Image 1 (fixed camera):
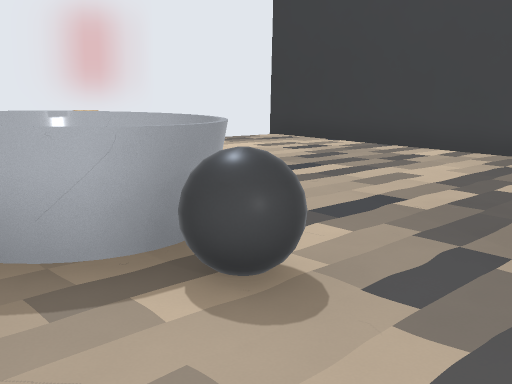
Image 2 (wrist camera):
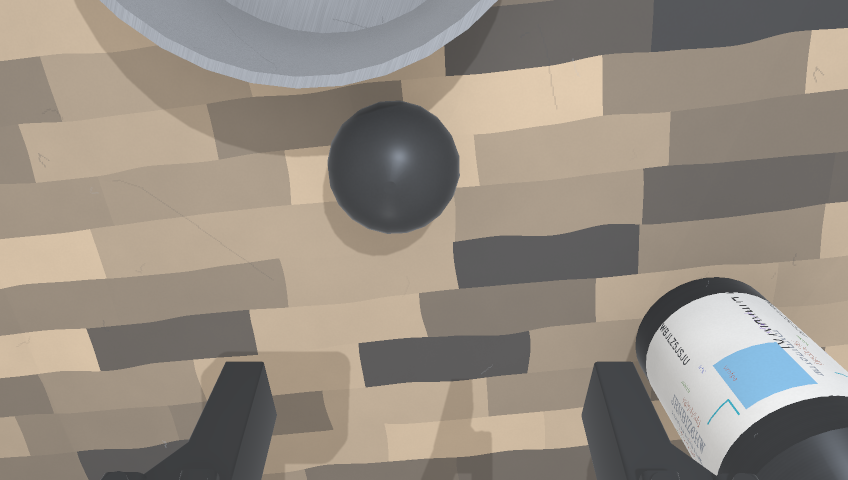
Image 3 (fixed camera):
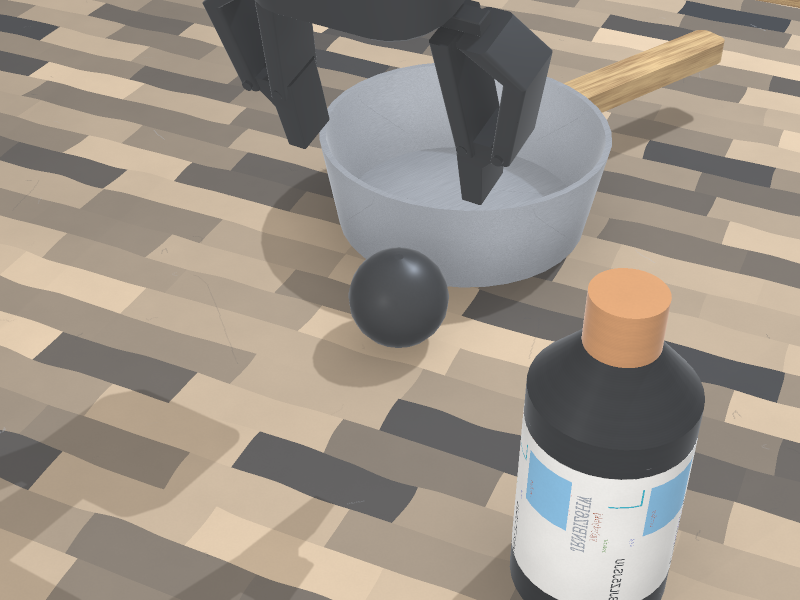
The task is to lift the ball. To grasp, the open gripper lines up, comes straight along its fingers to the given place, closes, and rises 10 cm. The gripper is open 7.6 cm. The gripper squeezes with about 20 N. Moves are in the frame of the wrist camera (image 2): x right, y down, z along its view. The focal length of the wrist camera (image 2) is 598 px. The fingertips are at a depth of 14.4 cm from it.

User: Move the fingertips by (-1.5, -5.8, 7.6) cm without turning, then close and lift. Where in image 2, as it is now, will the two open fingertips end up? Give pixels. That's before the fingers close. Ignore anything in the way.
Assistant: (282, 179) and (488, 179)

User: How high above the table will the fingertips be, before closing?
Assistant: 3.1 cm

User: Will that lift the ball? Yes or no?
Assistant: Yes

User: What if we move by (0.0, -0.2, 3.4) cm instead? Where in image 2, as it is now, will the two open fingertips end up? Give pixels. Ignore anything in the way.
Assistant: (300, 353) and (555, 353)

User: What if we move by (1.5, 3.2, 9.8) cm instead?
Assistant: (368, 407) and (557, 408)

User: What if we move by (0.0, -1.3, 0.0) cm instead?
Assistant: (270, 336) and (587, 336)

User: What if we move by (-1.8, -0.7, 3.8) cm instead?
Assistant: (243, 337) and (494, 337)

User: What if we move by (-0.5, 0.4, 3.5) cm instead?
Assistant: (283, 373) and (538, 373)

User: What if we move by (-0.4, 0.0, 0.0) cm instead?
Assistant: (254, 390) and (571, 390)

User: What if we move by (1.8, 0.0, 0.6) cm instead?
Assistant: (349, 384) and (654, 384)
